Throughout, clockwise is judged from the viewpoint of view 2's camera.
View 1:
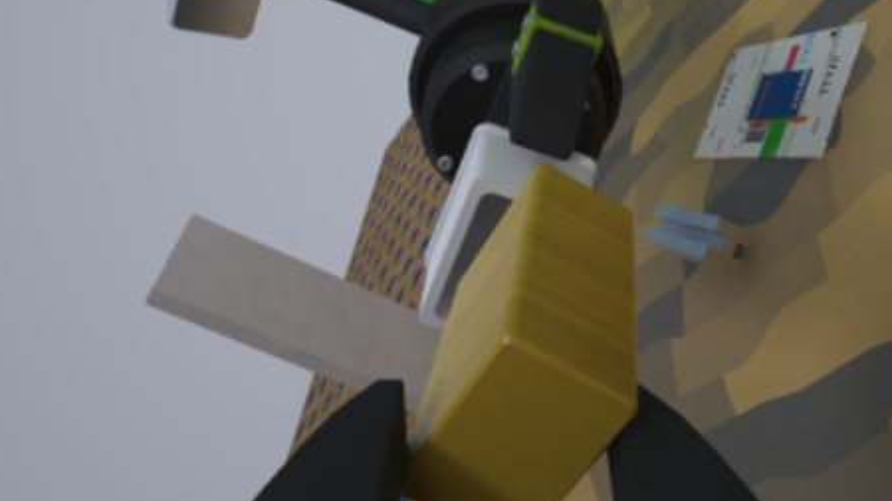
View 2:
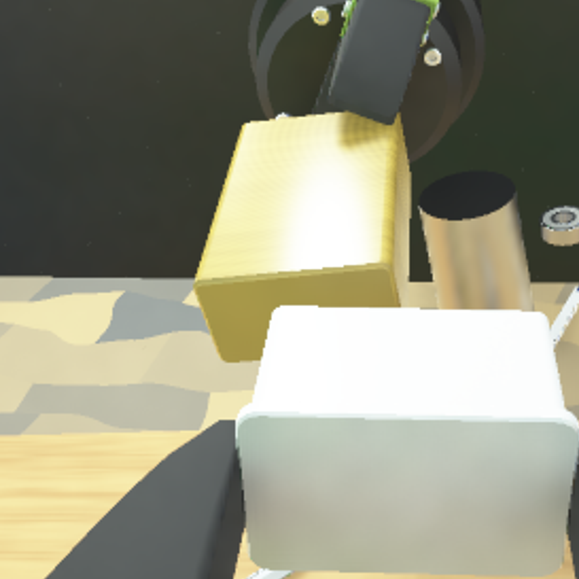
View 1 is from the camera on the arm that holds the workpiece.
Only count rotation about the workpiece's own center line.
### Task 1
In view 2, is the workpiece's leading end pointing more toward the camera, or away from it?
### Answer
Toward
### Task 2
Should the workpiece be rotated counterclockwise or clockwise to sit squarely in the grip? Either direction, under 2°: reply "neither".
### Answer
Clockwise
